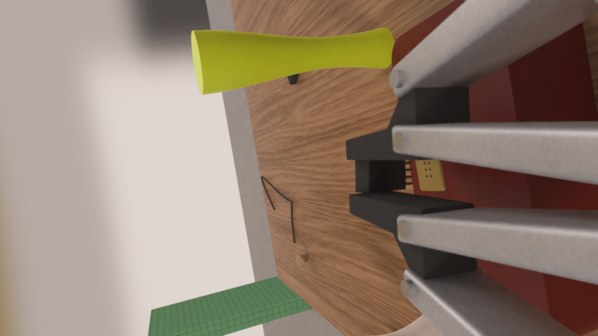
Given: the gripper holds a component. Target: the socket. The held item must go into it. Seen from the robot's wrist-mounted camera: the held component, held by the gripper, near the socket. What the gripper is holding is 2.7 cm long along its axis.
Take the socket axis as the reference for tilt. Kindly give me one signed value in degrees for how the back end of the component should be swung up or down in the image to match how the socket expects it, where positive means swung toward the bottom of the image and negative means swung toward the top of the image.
+4.6°
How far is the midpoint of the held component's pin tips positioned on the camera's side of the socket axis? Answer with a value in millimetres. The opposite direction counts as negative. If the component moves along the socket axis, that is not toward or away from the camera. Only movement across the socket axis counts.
0
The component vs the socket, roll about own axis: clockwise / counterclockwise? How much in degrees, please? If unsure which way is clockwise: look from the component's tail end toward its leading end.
clockwise, 5.4°
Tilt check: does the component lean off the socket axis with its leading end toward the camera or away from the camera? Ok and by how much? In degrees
away, 22.9°
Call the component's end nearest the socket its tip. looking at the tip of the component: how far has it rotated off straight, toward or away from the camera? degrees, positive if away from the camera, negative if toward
+22.9°
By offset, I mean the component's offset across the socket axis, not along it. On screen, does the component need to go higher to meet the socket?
Yes
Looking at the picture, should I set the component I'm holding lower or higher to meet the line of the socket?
higher
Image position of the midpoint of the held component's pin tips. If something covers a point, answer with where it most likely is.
(408, 173)
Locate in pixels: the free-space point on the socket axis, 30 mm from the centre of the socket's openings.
(357, 180)
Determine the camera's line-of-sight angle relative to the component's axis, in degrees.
33.9°
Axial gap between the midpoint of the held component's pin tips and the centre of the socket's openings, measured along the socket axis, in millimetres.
8 mm
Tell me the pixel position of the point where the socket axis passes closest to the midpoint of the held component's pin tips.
(408, 169)
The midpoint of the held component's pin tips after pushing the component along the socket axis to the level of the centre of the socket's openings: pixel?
(427, 169)
